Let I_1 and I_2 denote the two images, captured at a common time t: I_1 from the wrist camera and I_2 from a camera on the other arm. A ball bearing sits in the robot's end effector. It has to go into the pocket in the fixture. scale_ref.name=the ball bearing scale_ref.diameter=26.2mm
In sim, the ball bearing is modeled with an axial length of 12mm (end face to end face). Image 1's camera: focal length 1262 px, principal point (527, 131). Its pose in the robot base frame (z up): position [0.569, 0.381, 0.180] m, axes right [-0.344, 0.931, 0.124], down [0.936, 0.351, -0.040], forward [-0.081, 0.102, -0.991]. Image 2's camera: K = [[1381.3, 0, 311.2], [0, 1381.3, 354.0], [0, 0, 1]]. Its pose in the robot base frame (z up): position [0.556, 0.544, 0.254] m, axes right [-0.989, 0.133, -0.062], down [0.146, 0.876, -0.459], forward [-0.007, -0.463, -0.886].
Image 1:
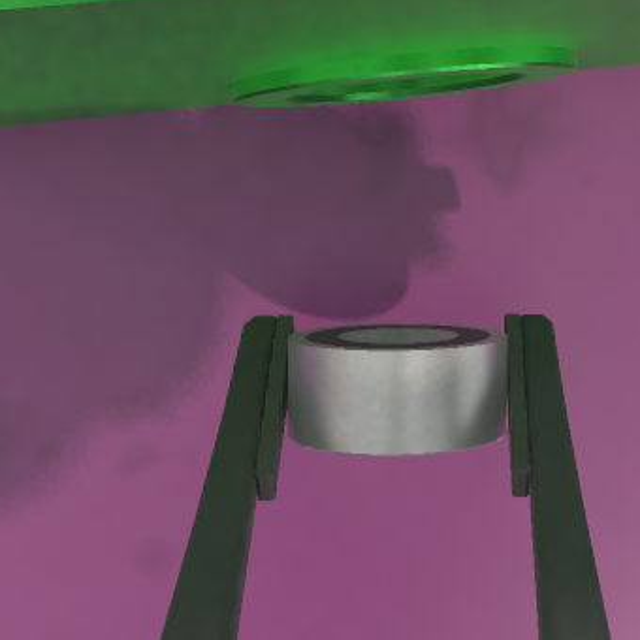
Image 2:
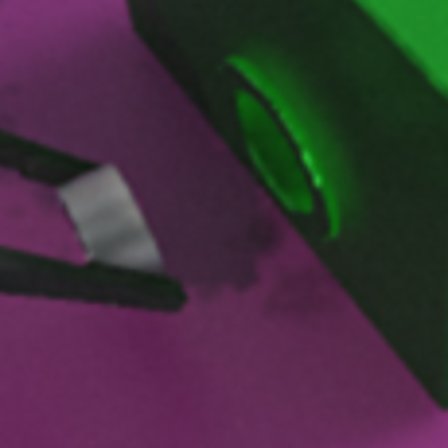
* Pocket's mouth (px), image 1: (407, 88)
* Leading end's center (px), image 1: (398, 335)
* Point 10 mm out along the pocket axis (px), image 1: (416, 172)
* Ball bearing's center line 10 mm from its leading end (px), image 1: (398, 419)
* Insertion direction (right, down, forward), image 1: [-0.11, -0.99, 0.03]
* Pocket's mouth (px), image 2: (271, 154)
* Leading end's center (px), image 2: (138, 224)
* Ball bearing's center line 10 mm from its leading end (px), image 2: (92, 246)
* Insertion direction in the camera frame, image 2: [0.83, -0.52, 0.21]
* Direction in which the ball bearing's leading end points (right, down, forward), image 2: [0.88, -0.44, 0.16]
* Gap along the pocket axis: 29 mm
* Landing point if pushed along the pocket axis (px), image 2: (262, 151)
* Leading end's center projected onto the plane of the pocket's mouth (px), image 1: (373, 93)
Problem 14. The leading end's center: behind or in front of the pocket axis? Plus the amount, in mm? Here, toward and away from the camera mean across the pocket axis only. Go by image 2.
Behind, 5 mm
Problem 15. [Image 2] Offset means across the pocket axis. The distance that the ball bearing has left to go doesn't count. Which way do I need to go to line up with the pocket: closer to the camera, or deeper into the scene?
Closer to the camera.
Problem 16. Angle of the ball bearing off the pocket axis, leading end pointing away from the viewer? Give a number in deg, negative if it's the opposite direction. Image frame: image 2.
-4
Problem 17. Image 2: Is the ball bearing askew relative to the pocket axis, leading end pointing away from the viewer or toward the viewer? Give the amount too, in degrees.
Toward, 4 deg
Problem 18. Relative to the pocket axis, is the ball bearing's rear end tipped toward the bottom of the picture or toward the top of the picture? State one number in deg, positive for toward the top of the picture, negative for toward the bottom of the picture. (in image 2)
5
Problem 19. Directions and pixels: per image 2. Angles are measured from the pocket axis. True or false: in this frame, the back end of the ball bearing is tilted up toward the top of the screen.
True
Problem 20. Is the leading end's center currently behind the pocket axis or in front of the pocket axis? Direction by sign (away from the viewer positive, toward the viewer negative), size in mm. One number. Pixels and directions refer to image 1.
3
